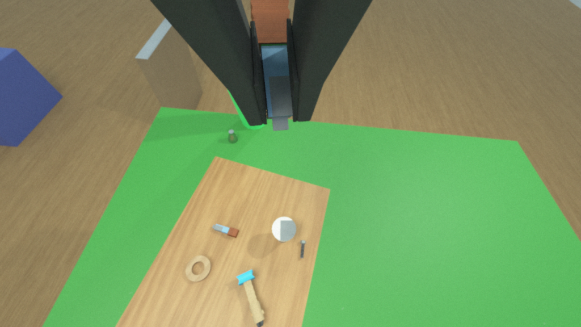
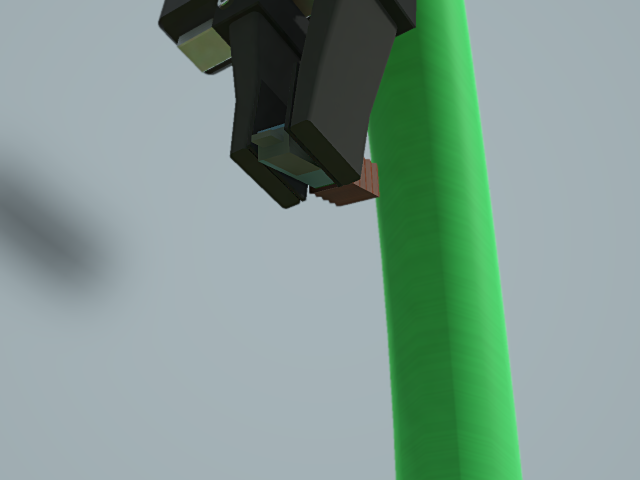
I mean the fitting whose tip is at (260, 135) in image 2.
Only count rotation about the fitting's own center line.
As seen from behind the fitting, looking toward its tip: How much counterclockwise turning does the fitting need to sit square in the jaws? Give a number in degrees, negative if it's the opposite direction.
-7.2
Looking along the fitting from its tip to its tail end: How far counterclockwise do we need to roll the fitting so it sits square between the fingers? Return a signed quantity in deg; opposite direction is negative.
7.2
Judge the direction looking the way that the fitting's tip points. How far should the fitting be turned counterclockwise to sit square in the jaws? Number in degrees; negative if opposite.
-7.2
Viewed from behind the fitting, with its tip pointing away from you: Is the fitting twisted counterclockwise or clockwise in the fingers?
counterclockwise
